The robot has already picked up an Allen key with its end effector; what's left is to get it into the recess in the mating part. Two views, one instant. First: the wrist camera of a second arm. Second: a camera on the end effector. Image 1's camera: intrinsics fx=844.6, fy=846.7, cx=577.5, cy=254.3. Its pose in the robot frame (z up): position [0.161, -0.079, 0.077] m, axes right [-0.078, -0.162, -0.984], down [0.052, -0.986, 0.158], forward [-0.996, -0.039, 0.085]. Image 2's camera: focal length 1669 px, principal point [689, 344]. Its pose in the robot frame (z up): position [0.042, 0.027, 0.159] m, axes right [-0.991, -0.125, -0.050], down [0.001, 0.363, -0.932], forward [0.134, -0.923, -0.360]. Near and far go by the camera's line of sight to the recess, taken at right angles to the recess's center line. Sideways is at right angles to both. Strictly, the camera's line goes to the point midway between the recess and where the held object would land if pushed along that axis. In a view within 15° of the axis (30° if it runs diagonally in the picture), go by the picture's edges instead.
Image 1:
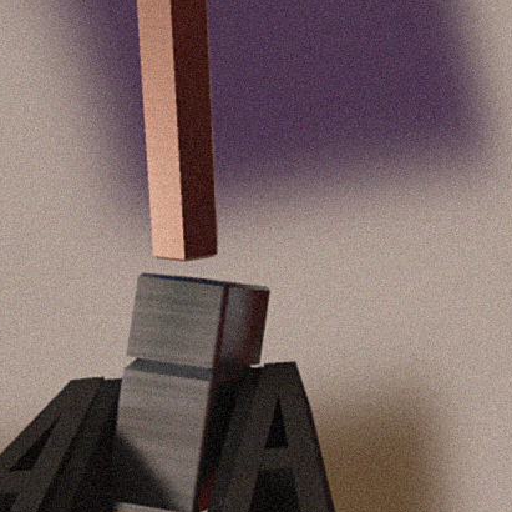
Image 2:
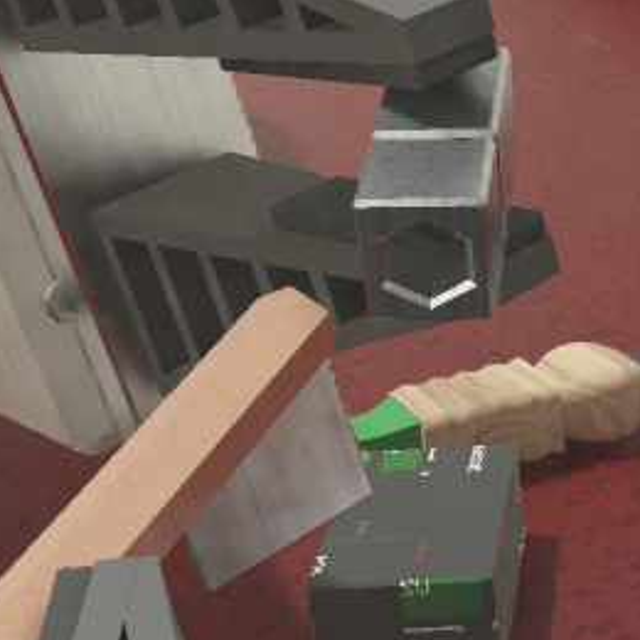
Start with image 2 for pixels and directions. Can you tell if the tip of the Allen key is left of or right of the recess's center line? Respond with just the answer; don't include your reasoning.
Left
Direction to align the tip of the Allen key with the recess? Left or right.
Right
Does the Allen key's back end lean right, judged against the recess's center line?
No
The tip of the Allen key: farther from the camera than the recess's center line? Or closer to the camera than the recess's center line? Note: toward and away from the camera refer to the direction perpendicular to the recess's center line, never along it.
Farther
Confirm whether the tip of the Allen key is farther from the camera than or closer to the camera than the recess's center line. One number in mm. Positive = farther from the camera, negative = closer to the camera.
+6
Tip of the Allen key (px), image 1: [187, 254]
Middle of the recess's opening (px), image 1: [207, 279]
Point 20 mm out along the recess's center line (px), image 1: [234, 93]
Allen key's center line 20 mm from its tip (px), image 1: [175, 36]
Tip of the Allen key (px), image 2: [299, 320]
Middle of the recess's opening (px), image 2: [425, 263]
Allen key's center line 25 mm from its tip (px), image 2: [89, 562]
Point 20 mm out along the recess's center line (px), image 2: [388, 451]
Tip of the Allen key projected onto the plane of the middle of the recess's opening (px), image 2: [305, 300]
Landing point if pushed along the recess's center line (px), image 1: [183, 278]
